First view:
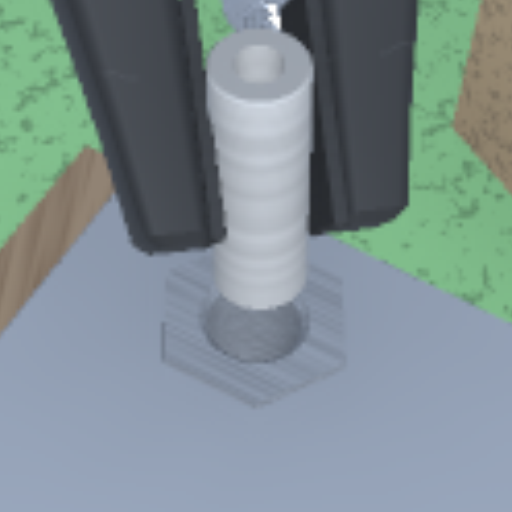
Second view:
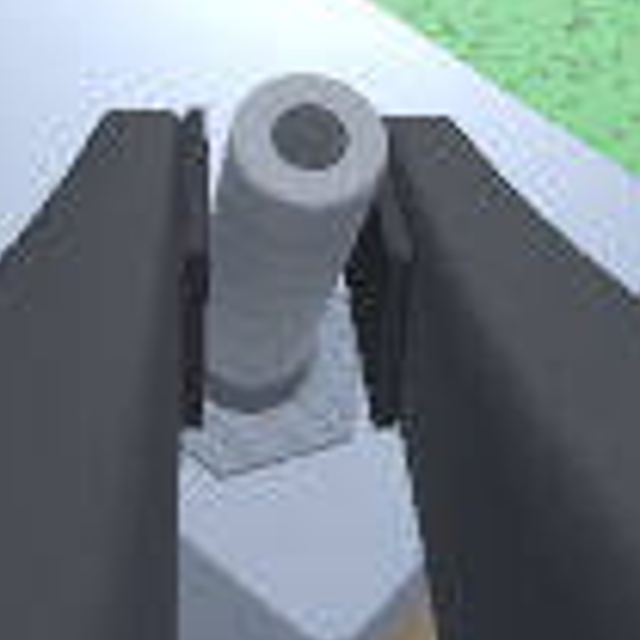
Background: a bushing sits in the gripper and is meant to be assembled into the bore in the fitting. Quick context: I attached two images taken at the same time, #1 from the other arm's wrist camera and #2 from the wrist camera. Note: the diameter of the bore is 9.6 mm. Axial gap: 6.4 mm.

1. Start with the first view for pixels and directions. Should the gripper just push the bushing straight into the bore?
Not yet. Tilt the bushing's top 4° to the right, pivoting on its tip. Move the bushing 0.9 mm toward the viewer. Then slide it straight in.
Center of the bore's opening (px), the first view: [254, 317]
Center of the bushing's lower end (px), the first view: [259, 271]
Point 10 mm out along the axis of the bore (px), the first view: [261, 256]
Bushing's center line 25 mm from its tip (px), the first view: [259, 93]
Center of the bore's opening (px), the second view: [248, 353]
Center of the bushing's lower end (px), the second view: [249, 329]
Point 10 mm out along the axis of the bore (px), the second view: [255, 297]
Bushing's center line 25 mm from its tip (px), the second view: [301, 166]
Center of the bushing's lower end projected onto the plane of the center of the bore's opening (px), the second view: [244, 363]
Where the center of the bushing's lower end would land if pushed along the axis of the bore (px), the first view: [255, 310]
